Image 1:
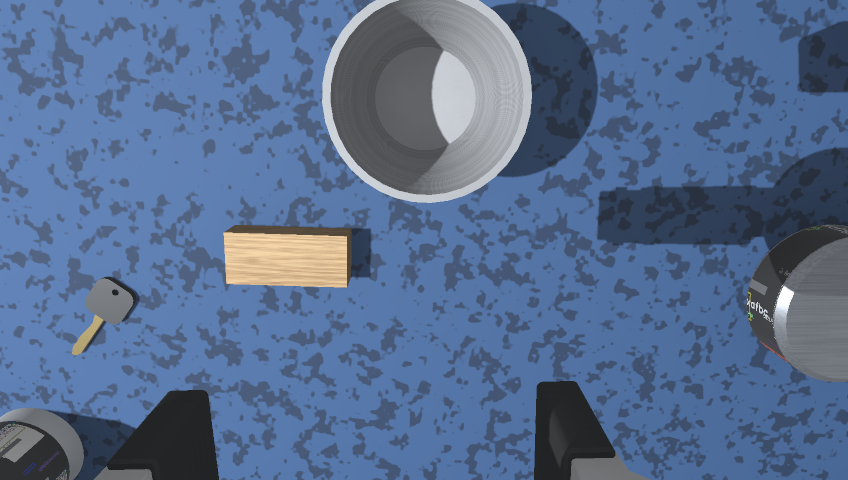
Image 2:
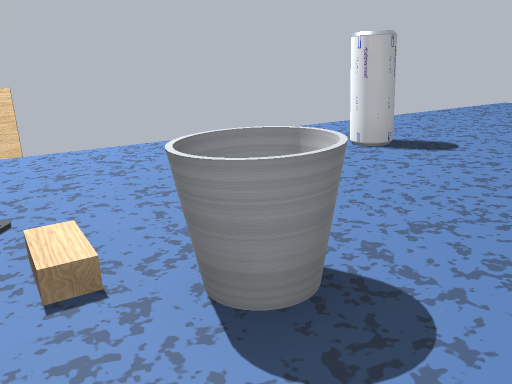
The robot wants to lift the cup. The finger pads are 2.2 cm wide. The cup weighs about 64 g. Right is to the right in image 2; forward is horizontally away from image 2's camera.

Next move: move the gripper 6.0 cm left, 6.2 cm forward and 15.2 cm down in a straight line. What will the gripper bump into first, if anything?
Nothing
